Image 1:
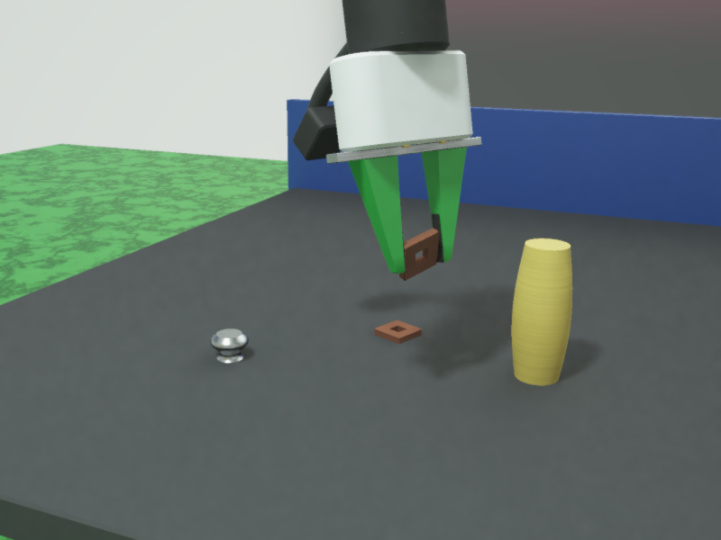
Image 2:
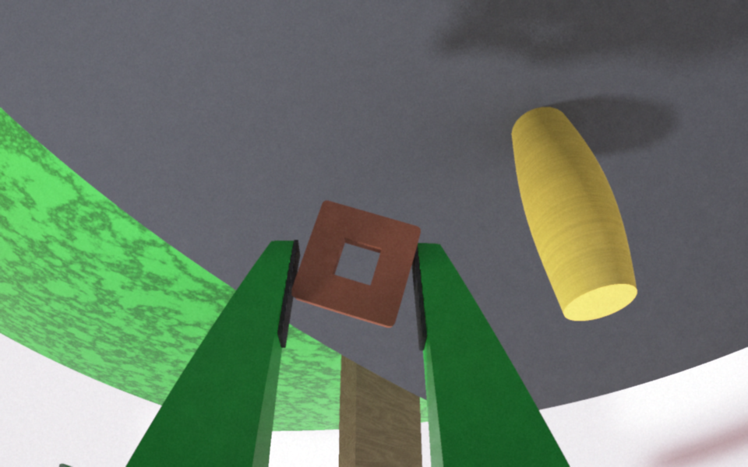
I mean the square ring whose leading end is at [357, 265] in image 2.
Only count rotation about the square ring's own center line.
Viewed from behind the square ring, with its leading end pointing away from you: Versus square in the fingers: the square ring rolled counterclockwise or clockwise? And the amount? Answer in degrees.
clockwise, 16°
